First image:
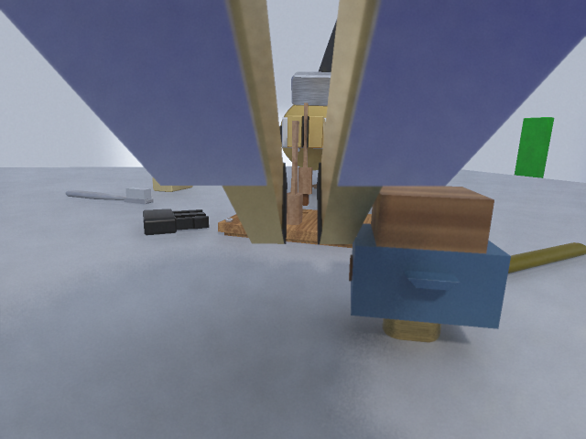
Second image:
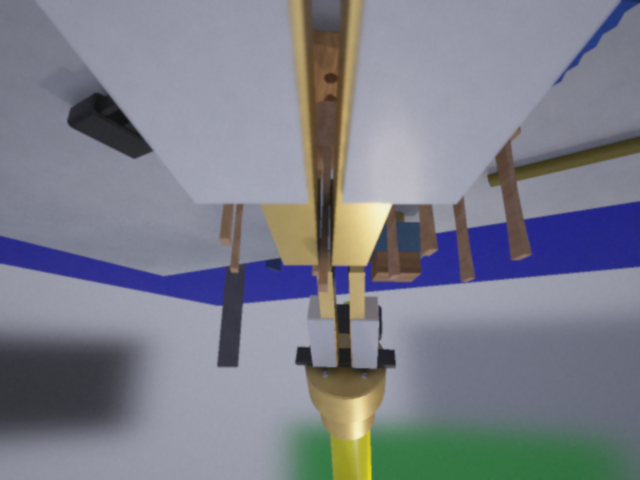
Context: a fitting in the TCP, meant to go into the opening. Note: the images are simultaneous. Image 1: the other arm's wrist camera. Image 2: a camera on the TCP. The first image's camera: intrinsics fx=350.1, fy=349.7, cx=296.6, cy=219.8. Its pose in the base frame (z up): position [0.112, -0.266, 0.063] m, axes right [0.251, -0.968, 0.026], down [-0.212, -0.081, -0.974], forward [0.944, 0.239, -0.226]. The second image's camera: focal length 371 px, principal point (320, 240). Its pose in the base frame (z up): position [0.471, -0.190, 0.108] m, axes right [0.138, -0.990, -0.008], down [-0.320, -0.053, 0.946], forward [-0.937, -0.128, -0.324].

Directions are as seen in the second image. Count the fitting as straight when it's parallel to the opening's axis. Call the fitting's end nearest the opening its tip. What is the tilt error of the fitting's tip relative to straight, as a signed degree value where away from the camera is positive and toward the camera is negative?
+7°
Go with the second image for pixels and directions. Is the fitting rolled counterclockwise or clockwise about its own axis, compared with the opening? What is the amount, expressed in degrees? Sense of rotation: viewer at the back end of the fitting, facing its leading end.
9° counterclockwise
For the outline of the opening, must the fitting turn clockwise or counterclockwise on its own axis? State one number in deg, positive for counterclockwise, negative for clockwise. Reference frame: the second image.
-9
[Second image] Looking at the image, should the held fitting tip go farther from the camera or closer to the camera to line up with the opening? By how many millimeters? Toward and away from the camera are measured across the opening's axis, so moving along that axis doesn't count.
3 mm closer
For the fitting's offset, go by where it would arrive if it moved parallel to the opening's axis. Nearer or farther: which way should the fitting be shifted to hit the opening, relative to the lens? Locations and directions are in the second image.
Nearer
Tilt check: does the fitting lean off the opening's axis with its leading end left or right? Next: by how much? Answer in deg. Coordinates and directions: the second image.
2° right
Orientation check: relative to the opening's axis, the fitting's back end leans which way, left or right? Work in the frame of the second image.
Left
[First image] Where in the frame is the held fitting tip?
(304, 205)
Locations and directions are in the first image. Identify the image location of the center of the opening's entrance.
(305, 212)
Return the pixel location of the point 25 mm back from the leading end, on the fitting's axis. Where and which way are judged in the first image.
(305, 171)
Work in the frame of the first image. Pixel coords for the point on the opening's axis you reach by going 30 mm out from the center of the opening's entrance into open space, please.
(306, 172)
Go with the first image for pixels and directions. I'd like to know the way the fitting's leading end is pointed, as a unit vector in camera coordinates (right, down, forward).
[-0.01, 0.99, 0.10]
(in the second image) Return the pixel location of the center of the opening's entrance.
(330, 78)
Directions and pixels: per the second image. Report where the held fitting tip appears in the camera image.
(330, 96)
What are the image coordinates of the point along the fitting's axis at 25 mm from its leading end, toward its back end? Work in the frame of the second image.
(328, 150)
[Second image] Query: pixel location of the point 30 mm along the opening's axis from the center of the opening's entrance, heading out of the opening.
(330, 149)
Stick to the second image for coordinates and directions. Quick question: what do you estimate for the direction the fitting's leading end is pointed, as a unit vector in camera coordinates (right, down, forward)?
[0.04, -0.90, 0.44]
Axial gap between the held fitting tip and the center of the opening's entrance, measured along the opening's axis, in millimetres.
6 mm
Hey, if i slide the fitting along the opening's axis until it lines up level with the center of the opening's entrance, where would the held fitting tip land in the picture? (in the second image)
(330, 83)
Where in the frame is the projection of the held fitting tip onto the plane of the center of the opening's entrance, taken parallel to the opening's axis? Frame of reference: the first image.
(304, 213)
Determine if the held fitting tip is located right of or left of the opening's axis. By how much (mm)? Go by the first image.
0 mm
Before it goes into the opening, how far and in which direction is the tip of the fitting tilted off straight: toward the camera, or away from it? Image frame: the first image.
7° toward the camera
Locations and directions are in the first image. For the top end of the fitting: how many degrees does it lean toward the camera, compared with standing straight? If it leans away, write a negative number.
-7°
